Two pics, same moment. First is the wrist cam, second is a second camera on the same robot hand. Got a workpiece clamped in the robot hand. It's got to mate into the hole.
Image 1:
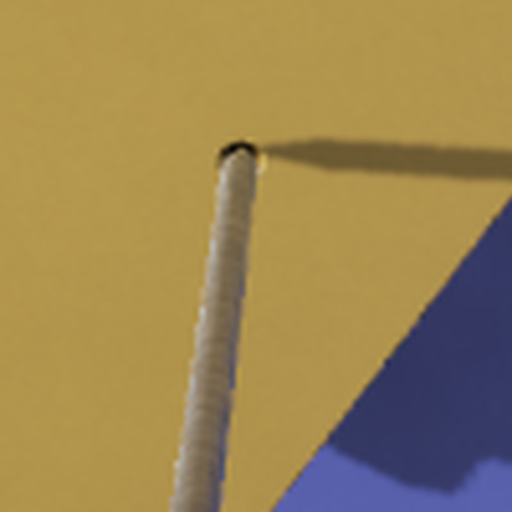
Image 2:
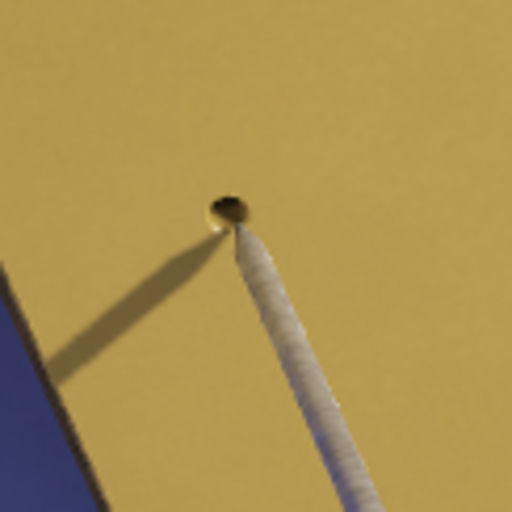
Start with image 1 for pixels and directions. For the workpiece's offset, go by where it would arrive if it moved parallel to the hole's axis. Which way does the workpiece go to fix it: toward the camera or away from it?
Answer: Away from the camera, 0.9 mm.
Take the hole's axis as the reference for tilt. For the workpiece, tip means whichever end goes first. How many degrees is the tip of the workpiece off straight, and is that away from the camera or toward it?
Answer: 10°, away from the camera
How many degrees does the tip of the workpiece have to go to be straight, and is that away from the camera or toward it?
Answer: 10°, toward the camera
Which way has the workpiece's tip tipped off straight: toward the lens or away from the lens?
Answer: Away from the lens, by 10°.
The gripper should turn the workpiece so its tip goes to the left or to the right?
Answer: So the tip goes to the left.
